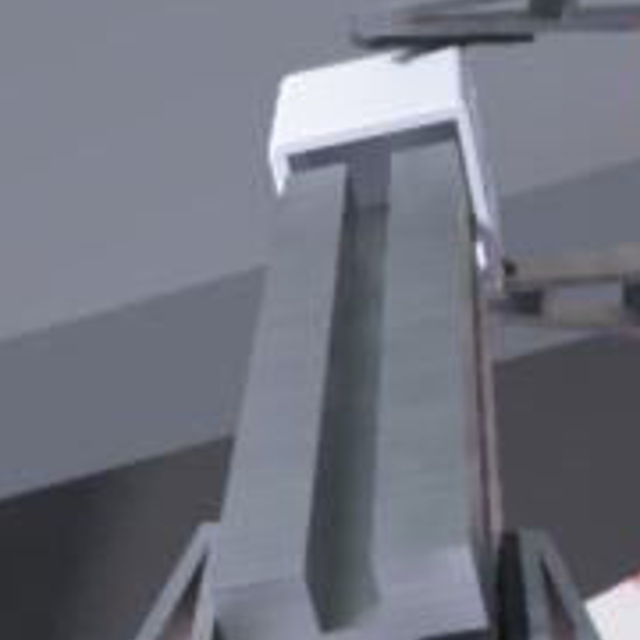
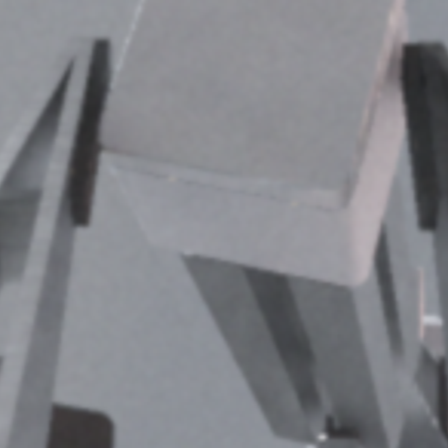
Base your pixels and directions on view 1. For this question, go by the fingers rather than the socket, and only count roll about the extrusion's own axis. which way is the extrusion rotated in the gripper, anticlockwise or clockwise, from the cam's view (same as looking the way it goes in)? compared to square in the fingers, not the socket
anticlockwise

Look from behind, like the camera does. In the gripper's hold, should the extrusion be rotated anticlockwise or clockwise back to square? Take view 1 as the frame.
It should be rotated clockwise by 14 degrees.

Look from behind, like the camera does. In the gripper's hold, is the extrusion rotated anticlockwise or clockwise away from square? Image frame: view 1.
It's rotated anticlockwise by 14 degrees.
